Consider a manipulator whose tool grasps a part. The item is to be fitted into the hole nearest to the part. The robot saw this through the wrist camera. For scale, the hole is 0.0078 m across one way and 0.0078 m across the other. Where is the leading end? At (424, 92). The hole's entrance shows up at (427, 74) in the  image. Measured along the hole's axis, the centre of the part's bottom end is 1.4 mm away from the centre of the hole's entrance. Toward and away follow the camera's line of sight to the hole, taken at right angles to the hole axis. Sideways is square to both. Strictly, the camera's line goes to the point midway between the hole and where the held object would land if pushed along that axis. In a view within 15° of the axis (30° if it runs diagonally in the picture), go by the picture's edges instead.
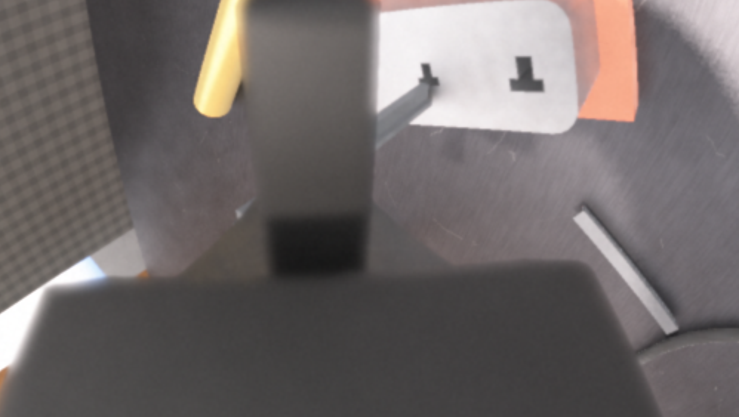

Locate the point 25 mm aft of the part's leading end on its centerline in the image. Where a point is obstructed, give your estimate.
(383, 122)
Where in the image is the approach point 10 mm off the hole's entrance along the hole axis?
(412, 84)
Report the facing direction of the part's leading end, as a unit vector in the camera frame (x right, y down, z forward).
[0.68, -0.47, 0.57]
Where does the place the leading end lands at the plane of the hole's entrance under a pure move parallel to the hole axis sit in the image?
(426, 91)
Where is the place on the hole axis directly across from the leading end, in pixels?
(425, 75)
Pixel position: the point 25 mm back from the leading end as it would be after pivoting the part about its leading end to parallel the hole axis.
(383, 122)
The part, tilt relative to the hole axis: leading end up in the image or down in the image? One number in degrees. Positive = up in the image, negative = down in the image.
0
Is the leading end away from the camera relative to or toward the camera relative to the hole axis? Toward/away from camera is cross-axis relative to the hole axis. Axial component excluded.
away
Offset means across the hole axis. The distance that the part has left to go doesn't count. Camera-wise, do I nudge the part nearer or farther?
nearer
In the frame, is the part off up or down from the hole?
down
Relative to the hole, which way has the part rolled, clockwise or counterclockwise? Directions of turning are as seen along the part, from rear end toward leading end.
clockwise
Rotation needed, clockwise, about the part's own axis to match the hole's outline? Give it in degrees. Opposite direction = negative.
-18
